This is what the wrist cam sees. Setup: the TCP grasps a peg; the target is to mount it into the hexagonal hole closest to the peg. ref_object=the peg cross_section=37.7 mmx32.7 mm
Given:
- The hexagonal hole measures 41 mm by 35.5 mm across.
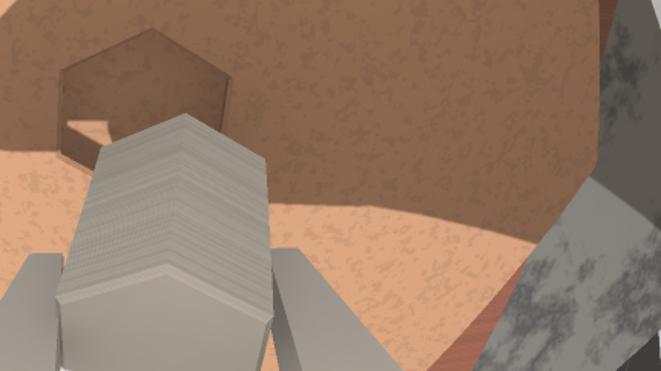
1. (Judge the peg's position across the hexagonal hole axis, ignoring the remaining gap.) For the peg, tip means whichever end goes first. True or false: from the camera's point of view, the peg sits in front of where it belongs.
False
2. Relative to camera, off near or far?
Far
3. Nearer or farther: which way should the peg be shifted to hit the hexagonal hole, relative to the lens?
Nearer
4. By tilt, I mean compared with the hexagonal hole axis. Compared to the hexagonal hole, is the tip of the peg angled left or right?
Right.
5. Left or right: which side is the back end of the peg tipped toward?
Left
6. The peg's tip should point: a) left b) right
a
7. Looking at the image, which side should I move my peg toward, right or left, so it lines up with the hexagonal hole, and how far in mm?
Left, 5 mm
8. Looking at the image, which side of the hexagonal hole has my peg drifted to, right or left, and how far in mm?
Right, 5 mm
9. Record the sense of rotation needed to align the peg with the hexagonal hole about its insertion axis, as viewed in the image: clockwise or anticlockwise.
clockwise
